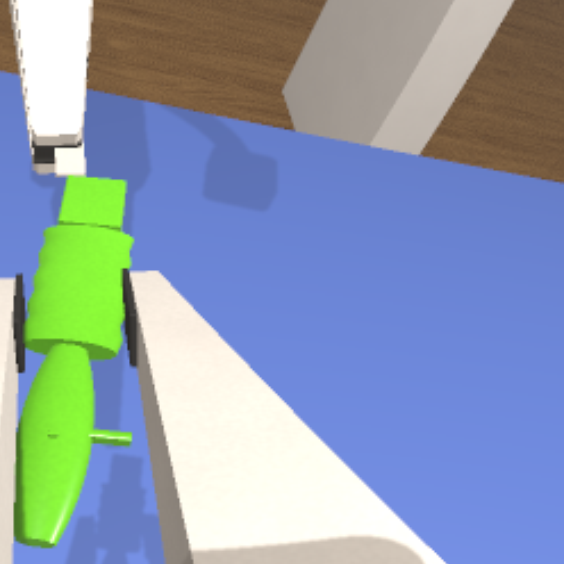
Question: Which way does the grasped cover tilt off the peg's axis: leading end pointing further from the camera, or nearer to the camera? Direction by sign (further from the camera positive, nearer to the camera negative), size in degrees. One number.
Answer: 1.3
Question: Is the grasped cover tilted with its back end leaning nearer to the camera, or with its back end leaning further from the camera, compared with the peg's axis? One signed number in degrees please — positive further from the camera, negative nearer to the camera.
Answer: -1.3
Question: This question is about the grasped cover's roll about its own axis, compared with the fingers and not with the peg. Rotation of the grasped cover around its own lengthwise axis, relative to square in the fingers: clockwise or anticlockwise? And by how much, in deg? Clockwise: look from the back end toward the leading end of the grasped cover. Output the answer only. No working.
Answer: Clockwise, 2.5°
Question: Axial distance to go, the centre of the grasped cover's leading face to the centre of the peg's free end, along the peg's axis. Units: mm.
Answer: 4 mm
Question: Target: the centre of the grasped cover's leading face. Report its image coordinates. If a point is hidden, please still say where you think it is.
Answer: (96, 189)
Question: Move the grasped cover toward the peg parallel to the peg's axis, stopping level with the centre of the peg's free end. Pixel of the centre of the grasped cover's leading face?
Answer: (95, 173)
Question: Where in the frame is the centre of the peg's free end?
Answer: (70, 175)
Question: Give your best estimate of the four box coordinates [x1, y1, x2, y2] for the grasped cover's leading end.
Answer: [67, 173, 126, 204]
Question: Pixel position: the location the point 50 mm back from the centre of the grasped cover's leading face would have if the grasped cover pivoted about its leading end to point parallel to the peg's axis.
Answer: (118, 431)
